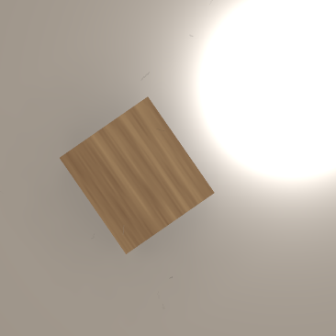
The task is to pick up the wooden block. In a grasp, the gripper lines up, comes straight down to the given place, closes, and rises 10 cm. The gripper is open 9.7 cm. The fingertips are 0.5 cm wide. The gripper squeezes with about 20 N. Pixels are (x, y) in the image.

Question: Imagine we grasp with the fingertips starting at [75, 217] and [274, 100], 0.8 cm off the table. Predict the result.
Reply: It's held firmly, and lifts cleanly.
